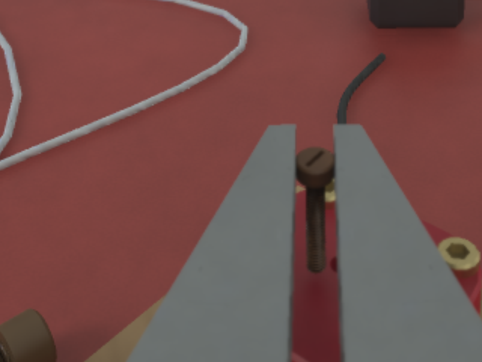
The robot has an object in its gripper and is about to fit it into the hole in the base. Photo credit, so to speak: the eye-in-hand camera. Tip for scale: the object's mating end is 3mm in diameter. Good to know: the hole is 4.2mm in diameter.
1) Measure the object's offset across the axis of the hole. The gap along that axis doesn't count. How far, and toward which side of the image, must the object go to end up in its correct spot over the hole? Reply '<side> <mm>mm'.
right 4.2mm

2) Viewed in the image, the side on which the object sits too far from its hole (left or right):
Left

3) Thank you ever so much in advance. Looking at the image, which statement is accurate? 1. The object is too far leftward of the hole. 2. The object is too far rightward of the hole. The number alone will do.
1

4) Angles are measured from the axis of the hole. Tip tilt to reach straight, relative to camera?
4° toward the camera.

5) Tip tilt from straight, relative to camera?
4° away from the camera.

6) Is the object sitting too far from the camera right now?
No
